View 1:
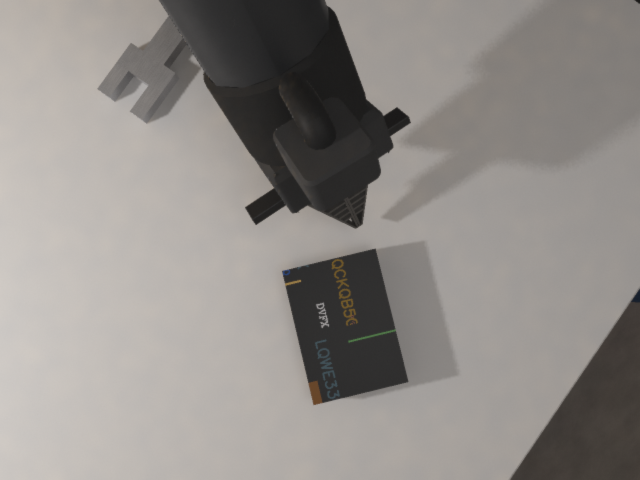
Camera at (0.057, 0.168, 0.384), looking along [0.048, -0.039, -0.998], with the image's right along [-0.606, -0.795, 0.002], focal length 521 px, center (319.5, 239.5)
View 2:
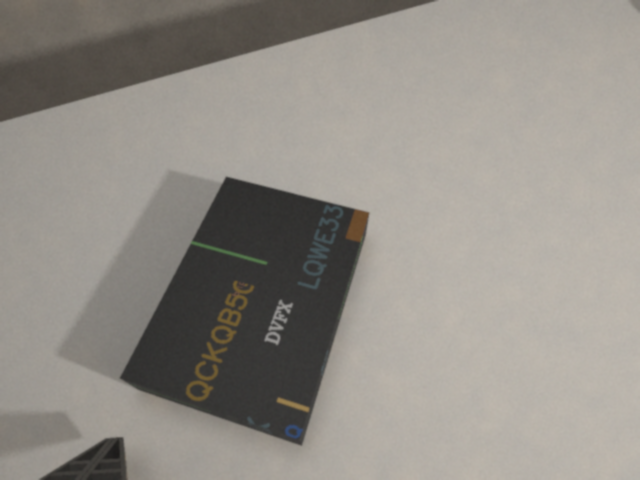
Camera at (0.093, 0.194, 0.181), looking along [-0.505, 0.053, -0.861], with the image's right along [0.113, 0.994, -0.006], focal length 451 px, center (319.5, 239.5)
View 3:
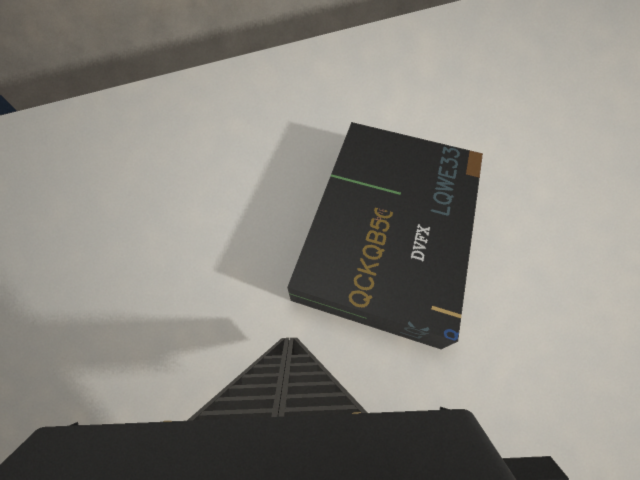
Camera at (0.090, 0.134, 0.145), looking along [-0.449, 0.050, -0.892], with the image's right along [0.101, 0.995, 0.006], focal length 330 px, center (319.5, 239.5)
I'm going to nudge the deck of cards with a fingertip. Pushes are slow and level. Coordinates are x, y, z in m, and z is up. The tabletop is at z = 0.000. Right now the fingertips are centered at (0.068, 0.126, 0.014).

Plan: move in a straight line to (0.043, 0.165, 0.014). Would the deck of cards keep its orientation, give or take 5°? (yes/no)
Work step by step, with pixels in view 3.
The push goes from (289, 346) to (379, 274).
In view 3, it goes mostly right.
The center of mass is at (391, 223). Projected to the push's height, it's at (393, 218).
The push's line passes below the center of mass.
Pushing right, below the center of mass, turns it counterclockwise.
Answer: no
